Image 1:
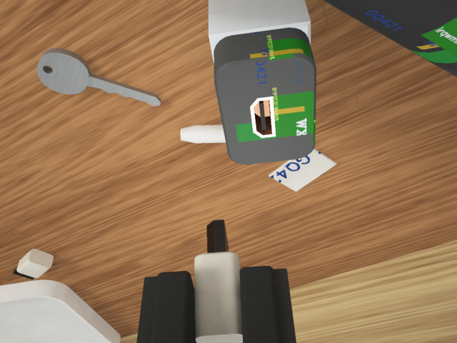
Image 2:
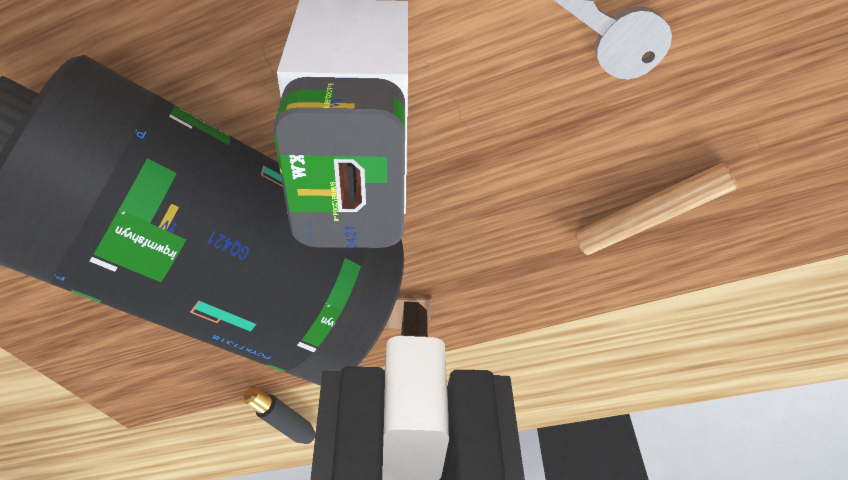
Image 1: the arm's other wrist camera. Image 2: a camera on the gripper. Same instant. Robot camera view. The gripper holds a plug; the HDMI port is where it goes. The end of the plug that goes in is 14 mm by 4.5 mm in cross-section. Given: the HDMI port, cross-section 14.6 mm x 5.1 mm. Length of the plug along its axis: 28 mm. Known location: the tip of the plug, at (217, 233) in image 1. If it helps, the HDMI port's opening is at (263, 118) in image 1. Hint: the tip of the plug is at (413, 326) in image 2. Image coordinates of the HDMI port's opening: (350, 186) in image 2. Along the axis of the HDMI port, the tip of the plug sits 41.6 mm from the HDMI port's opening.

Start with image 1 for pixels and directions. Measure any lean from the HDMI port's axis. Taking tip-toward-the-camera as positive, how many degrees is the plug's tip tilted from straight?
5 degrees
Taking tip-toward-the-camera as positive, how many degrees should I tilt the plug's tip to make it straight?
-5 degrees
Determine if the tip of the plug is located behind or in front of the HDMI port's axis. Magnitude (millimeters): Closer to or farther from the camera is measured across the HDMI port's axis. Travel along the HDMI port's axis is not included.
behind, 1 mm
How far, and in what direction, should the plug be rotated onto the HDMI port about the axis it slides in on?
3 degrees counterclockwise
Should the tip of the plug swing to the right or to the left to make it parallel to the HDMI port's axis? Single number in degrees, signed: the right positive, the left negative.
1
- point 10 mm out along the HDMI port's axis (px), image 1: (265, 140)
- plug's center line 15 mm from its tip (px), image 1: (219, 290)
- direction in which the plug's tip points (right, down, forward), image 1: [-0.05, -0.80, 0.60]
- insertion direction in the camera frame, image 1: [-0.03, -0.75, 0.67]
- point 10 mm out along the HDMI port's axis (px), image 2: (347, 214)
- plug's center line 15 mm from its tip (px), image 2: (413, 390)
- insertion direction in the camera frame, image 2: [-0.02, -0.70, 0.71]
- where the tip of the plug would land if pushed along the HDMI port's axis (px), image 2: (412, 188)
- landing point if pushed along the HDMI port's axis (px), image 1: (215, 123)
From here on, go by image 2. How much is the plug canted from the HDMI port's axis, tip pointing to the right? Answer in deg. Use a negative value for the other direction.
1
